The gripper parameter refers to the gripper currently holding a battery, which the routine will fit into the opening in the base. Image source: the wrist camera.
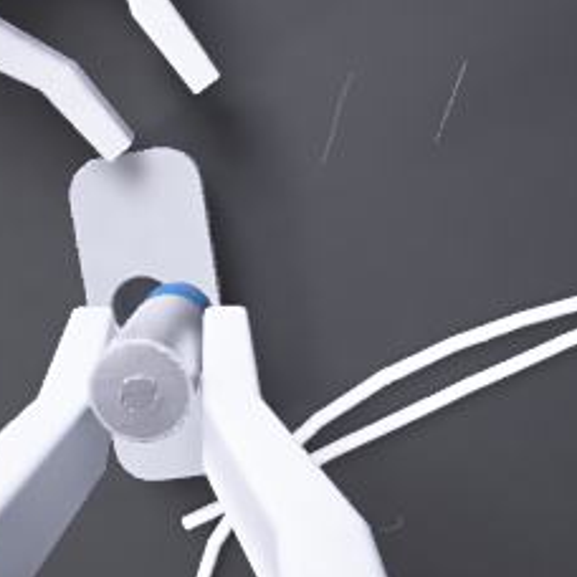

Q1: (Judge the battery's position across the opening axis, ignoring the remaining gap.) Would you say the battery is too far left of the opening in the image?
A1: No

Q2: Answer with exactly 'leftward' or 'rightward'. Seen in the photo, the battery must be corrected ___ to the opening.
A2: leftward

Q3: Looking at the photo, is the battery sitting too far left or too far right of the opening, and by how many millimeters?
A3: Too far right, 13.0 mm

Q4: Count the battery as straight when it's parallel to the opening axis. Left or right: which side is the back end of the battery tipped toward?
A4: Left

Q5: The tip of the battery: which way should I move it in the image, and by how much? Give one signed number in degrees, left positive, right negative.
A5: 2°

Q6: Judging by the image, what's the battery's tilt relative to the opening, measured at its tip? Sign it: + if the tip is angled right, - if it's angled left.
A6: 2°

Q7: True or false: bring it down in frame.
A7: True

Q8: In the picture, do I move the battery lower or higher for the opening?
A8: Move it lower in the picture.

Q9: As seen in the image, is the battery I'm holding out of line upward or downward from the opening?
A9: upward
